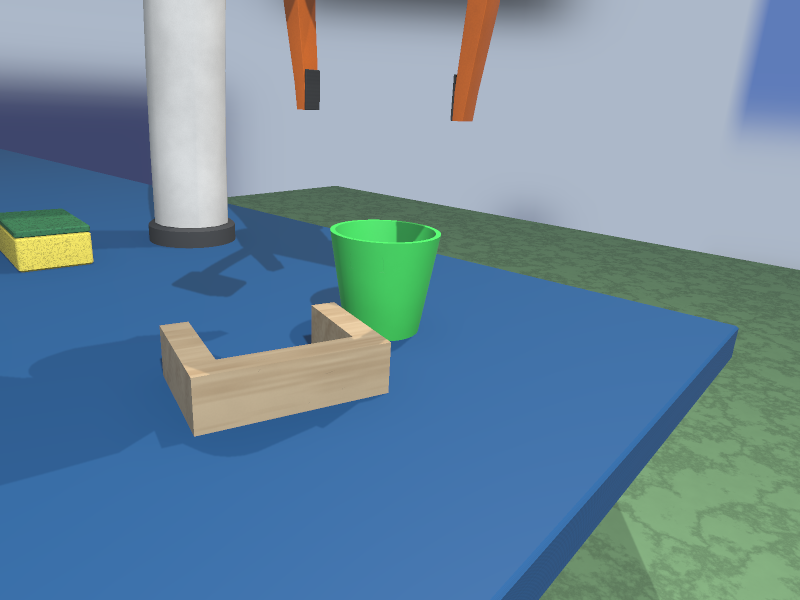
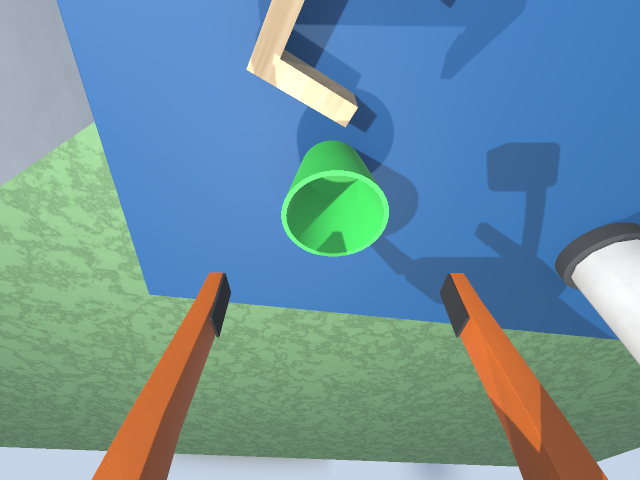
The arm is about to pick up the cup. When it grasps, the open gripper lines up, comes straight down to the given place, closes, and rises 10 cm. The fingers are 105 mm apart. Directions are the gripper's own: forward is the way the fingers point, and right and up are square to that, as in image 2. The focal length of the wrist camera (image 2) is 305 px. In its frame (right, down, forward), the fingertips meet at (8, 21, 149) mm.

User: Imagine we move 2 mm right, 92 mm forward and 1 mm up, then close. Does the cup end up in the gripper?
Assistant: Yes
